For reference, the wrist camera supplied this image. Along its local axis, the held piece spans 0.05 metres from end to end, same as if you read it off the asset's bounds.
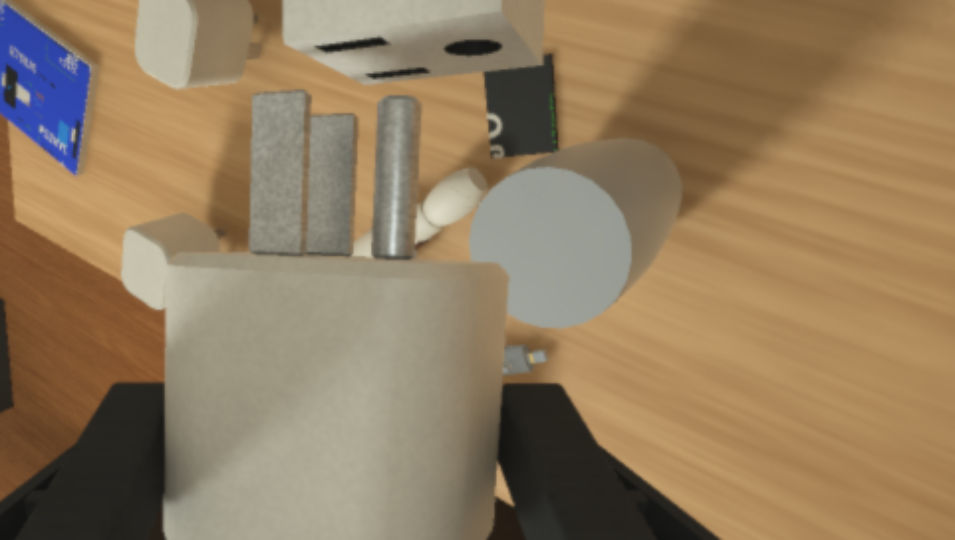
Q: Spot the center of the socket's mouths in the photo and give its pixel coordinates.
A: (420, 54)
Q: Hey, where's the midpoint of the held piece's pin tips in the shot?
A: (350, 101)
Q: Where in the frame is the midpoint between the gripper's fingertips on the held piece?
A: (337, 416)
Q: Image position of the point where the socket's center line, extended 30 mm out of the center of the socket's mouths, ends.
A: (416, 329)
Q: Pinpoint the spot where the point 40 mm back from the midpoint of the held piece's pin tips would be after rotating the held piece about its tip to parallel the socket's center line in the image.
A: (348, 451)
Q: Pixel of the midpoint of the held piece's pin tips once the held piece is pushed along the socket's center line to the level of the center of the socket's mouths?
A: (350, 58)
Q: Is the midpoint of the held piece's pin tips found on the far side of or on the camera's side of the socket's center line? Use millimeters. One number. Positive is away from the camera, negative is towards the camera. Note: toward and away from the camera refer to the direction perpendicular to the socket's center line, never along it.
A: +1.1
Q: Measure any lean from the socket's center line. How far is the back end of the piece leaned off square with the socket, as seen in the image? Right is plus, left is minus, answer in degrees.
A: -2°
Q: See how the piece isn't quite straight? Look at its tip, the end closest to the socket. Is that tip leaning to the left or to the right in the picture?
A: Right
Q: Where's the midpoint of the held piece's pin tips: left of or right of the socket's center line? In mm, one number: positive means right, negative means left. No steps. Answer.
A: -7.6
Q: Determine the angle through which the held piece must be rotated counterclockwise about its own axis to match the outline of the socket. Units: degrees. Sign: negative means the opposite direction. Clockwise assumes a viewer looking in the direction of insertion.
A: +2
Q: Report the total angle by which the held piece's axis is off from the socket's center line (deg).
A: 2°
